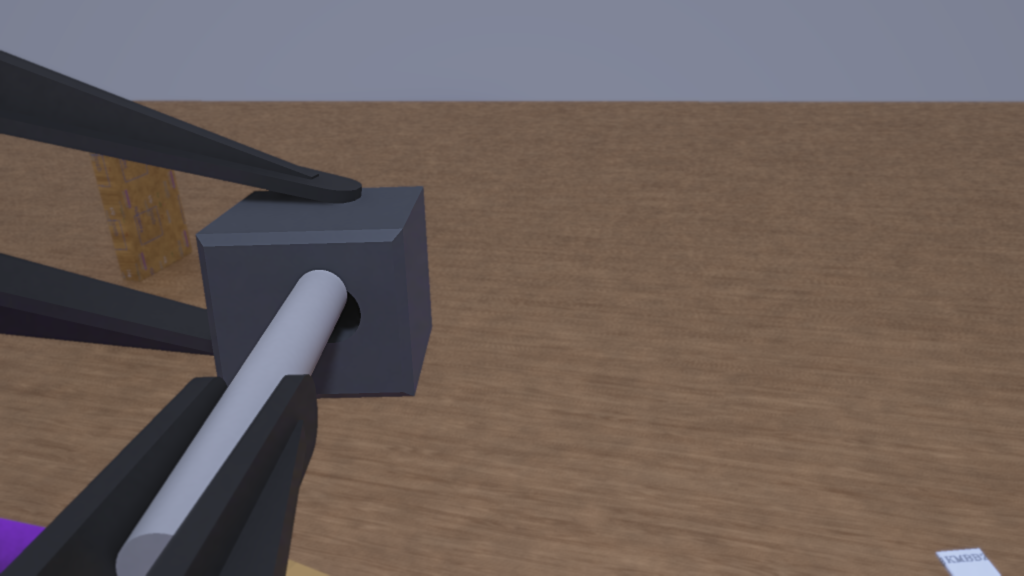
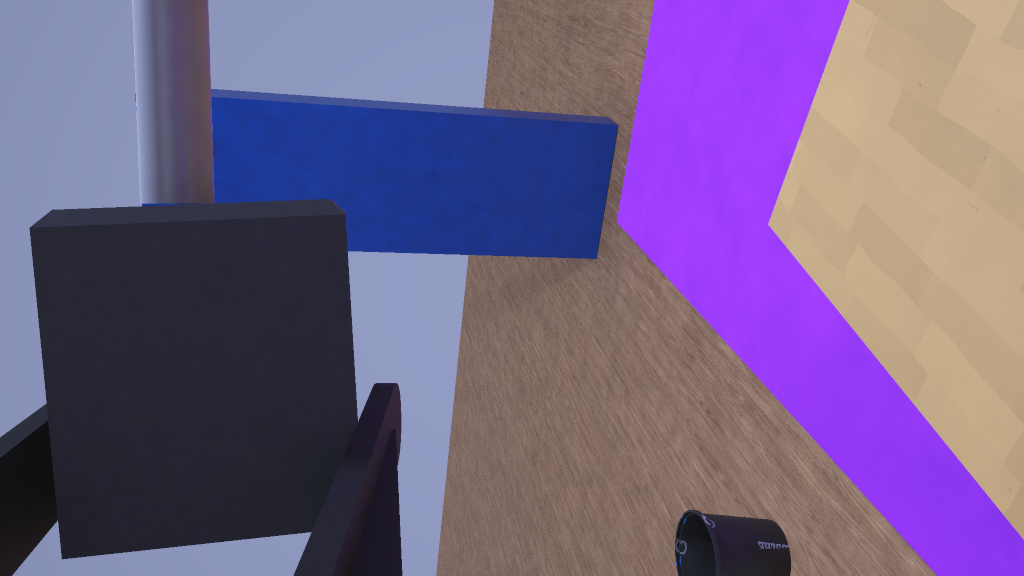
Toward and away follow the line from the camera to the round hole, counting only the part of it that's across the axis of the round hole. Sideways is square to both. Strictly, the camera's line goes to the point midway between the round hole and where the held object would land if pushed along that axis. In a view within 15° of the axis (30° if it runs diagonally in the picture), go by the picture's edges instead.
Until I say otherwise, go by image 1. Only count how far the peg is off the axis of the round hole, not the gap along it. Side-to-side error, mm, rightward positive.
-1.0 mm
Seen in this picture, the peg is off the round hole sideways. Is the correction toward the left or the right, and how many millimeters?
Toward the right, 1.0 mm
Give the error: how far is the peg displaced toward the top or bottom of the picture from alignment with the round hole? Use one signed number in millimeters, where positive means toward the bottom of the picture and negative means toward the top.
-3.3 mm
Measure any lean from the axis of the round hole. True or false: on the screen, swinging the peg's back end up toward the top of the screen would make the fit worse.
False
